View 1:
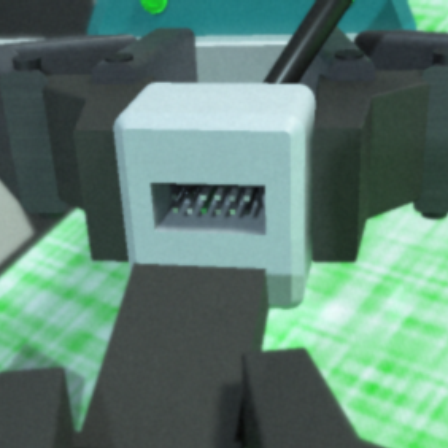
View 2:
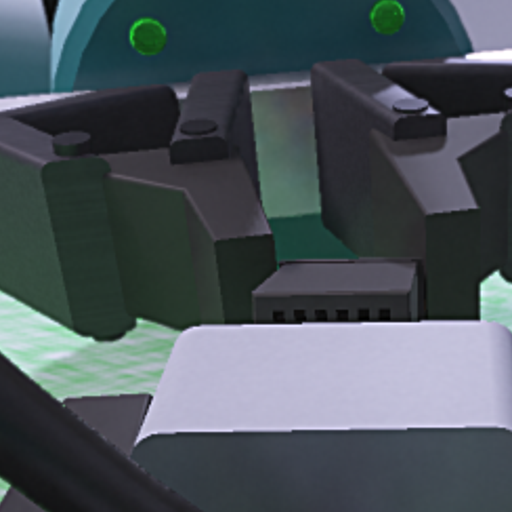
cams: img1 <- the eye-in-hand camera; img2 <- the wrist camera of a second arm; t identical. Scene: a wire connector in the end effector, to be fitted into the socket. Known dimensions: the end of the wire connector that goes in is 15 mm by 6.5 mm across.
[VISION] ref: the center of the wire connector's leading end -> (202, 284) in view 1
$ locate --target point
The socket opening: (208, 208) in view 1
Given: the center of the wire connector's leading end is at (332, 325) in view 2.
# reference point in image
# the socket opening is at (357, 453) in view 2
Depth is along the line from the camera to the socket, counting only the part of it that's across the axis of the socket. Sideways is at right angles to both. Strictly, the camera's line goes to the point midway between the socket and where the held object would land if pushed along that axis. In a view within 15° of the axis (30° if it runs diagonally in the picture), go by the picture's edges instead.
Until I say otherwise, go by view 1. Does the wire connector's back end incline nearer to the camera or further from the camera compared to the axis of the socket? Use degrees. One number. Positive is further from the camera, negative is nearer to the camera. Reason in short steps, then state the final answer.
If it were straight, the wire connector would be seen about 30° from end-on
It's seen about 46° from end-on
Its back end leans 46 - 30 = 16° further from the camera, so its tip points nearer to the camera
So: 16

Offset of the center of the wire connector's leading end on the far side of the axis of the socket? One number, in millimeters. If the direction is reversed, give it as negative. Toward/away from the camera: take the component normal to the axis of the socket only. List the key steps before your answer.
View 1: tip at (202, 284), socket at (208, 208)
View 2: tip at (332, 325), socket at (357, 453)
Let g be the gap along the axis, d the offset away from view 1's camera, and s the offset to the right in view 1
s ≈ 3.3 mm
In view 1 it looks 7.9 mm out along the axis: 0.42 g + 0.91 d - 0.03 s = 7.9
In view 2 it looks 11.8 mm out along the axis: 0.56 g - 0.69 d - 0.47 s = 11.8
Solving: g = 22.1 mm, d = -1.4 mm
So: -1.4

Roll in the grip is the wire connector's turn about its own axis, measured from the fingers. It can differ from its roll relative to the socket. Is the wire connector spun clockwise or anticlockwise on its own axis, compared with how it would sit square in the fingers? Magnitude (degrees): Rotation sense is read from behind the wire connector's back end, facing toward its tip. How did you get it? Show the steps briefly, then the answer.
Across its tip, its midline runs from (139, 281) to (267, 287)
Square in the fingers, that would run from (138, 277) to (268, 291)
So it's rolled about 5° anticlockwise
So: Anticlockwise, 5°

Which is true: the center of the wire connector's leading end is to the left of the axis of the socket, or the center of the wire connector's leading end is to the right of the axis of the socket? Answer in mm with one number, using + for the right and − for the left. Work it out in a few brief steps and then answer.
Tip at (202, 284), socket at (208, 208)
Gap along the axis ≈ 22.1 mm
Pushed straight in, it lands at (235, 209)
Its miss has a component of 24.7 px to the right
Scale that way ≈ 7.47 px/mm
Offset = 24.7 / 7.47 = 3.3 mm
So: 3.3

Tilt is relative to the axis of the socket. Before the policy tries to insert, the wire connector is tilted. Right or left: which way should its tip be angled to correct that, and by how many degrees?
Right, 8 degrees

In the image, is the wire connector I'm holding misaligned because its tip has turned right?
No
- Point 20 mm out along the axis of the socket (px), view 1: (175, 274)
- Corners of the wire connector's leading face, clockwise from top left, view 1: (134, 261), (266, 266), (269, 307), (143, 301)
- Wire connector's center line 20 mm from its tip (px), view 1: (168, 426)
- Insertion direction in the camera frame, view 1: [0.16, -0.54, 0.82]
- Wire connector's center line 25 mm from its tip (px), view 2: (352, 290)
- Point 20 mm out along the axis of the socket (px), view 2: (369, 335)
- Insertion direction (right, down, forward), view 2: [0.01, 0.53, -0.85]
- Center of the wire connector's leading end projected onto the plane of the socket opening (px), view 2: (310, 455)
